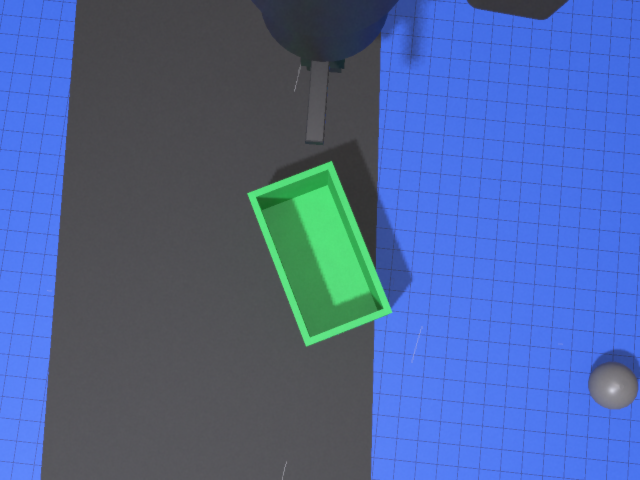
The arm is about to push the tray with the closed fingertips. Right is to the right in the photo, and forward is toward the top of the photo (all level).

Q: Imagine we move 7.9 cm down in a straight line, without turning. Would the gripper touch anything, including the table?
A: No.
